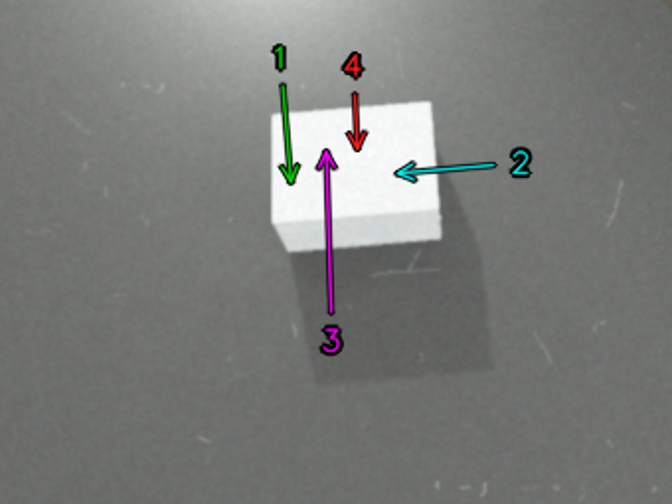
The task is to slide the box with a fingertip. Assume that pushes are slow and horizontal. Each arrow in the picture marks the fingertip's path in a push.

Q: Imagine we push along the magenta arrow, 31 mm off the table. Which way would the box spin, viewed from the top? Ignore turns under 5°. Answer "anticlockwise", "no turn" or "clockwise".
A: clockwise

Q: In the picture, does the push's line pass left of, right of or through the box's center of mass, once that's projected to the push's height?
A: Left of it

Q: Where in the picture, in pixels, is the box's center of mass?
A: [358, 177]

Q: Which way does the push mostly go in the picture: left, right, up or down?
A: up

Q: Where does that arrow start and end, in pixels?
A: From [331, 312] to [326, 152]
